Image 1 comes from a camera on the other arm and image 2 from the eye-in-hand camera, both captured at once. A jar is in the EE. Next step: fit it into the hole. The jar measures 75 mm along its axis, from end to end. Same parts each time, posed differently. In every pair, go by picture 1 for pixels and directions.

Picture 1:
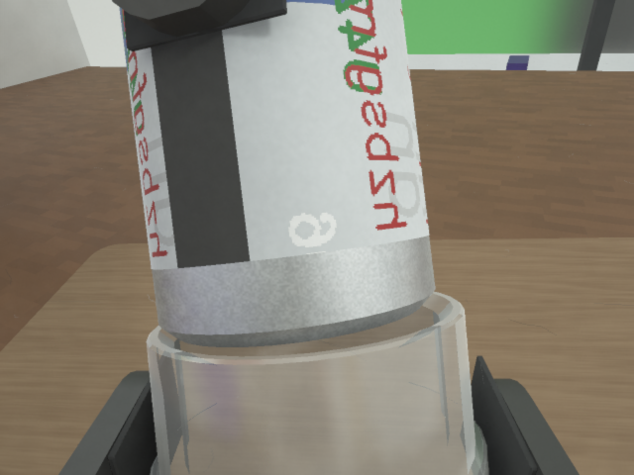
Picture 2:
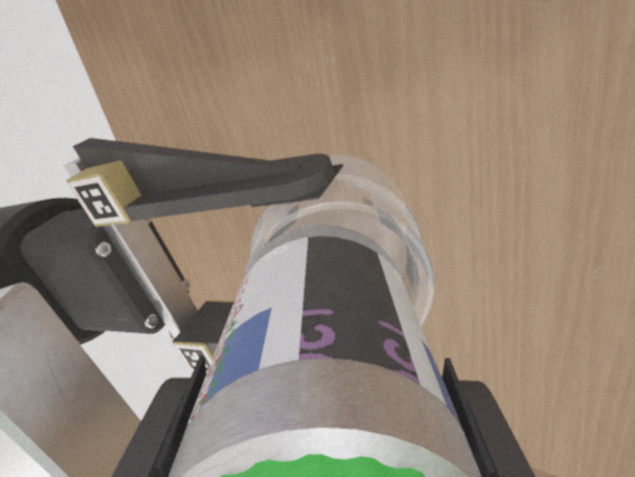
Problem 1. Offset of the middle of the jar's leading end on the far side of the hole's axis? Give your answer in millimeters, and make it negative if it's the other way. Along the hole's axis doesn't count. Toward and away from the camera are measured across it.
-4.2
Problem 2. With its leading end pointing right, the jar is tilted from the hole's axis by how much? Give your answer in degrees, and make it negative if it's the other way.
2
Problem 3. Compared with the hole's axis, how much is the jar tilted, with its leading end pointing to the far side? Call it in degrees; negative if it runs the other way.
-1

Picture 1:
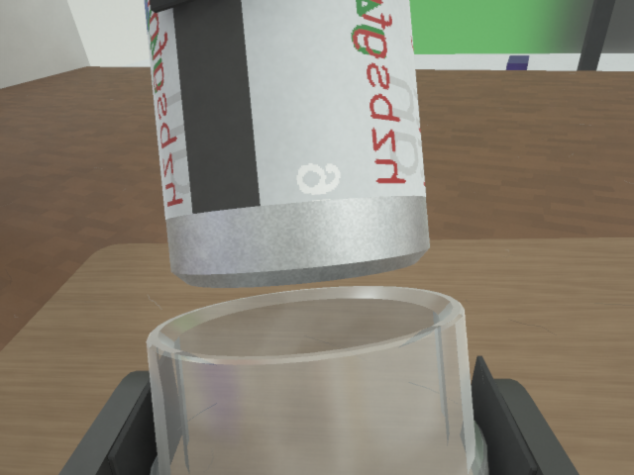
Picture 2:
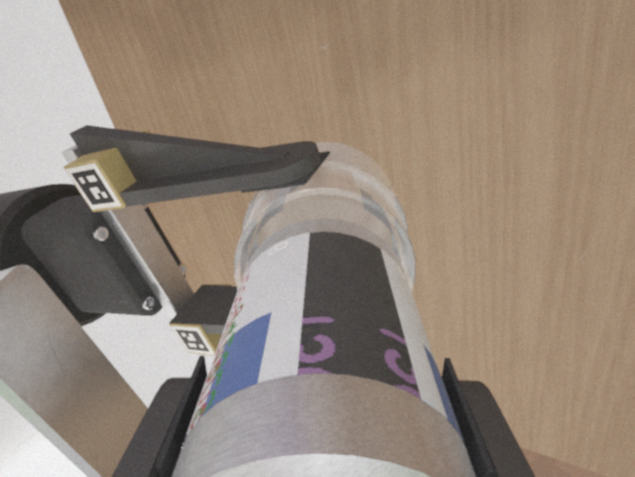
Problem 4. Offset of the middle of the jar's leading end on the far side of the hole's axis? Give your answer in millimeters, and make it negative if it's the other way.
0.0
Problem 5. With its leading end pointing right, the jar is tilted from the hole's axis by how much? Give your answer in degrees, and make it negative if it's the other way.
0
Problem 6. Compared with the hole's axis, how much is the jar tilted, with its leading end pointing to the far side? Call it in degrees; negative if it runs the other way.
0
